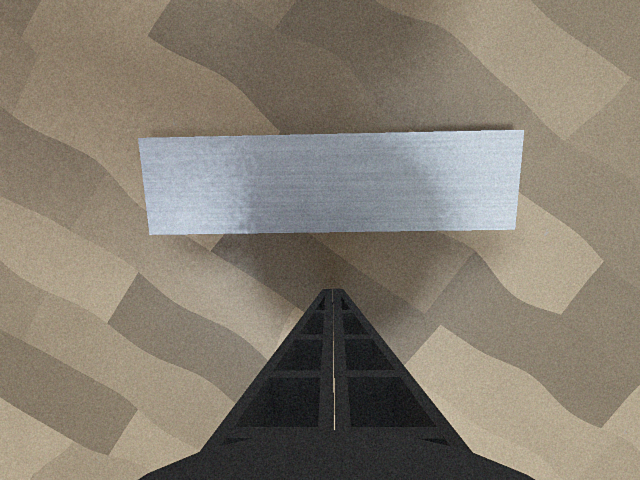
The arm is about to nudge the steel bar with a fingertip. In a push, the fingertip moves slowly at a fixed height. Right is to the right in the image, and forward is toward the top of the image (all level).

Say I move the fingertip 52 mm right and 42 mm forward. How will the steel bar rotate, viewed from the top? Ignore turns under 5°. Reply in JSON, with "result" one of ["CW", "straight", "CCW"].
{"result": "CCW"}
